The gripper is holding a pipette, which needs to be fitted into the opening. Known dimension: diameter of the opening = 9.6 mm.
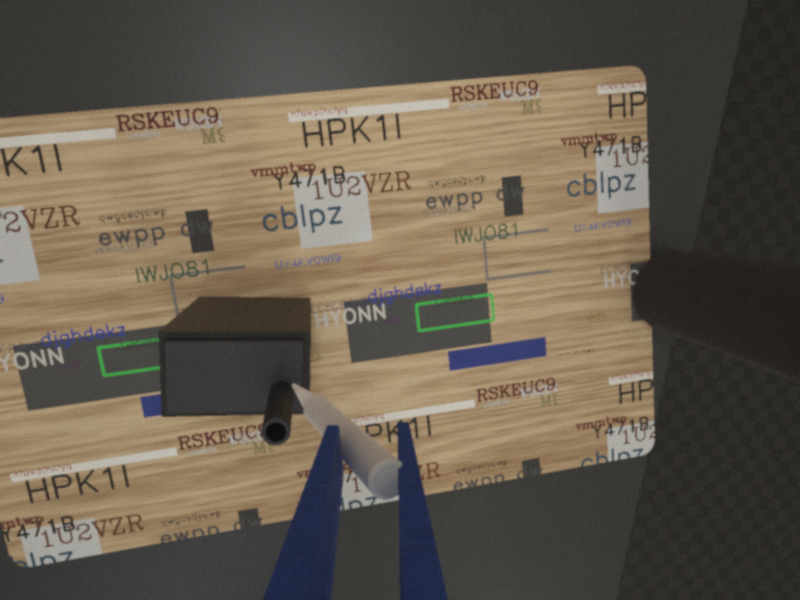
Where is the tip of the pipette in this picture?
(293, 385)
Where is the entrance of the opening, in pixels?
(275, 432)
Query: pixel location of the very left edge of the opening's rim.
(265, 431)
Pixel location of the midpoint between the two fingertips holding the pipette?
(370, 447)
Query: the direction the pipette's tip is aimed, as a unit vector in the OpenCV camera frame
[-0.35, -0.04, 0.93]
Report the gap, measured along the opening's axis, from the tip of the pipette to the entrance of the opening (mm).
17
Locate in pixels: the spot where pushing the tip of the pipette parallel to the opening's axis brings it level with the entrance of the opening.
(294, 373)
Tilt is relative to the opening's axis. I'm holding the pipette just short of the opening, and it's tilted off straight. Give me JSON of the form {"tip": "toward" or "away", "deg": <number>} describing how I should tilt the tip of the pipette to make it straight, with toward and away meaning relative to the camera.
{"tip": "toward", "deg": 9}
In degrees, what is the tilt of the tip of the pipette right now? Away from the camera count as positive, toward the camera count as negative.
+9°
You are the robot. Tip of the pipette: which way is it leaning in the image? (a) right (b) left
b
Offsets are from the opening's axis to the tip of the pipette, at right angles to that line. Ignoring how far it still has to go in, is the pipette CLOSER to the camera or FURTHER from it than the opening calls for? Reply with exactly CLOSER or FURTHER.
CLOSER
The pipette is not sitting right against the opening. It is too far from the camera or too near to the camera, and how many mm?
Too near to the camera, by 29 mm.
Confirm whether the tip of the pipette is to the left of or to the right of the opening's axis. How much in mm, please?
5 mm right
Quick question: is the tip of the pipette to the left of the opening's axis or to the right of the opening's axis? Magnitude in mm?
5 mm right
